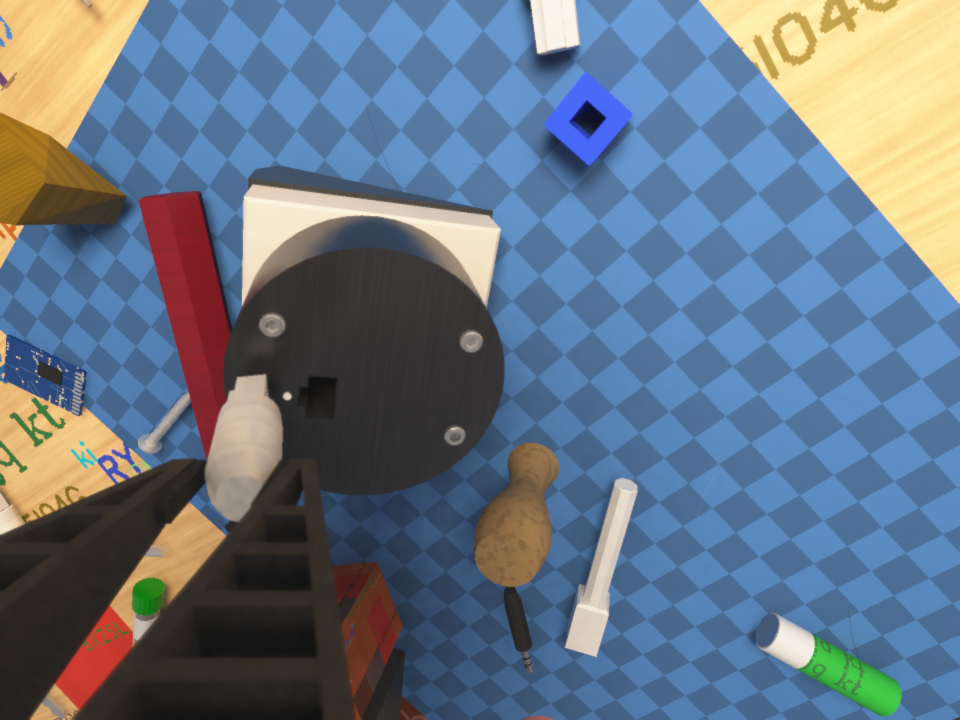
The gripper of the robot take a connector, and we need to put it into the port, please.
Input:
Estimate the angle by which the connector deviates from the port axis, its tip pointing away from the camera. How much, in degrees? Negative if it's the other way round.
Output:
5
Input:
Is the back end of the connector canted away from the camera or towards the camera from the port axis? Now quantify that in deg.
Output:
Towards, 5 deg
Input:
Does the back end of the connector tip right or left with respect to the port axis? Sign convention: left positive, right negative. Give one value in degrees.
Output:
-3
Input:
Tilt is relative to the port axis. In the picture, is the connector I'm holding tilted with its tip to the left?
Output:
Yes
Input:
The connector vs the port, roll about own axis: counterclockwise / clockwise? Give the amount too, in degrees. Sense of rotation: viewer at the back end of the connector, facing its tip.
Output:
Counterclockwise, 9 deg
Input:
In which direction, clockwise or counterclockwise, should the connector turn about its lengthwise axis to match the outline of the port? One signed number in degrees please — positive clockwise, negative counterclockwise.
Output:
9
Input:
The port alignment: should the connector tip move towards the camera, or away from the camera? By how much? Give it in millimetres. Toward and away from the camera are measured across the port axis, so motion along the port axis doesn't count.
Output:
Away, 0.9 mm
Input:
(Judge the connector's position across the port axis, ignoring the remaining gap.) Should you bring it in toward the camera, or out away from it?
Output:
Out away from it
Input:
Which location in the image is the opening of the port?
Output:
(321, 397)
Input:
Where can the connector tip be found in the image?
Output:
(255, 397)
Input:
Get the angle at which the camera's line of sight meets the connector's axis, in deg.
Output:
24 deg
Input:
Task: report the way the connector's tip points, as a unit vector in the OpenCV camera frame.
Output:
[-0.27, -0.35, 0.90]
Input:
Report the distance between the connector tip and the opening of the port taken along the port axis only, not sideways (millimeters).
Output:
6.3 mm
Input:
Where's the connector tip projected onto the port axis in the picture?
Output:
(320, 409)
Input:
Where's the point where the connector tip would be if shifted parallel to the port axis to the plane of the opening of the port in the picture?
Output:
(258, 385)
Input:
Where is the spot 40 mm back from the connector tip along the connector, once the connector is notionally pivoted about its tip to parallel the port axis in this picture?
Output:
(227, 498)
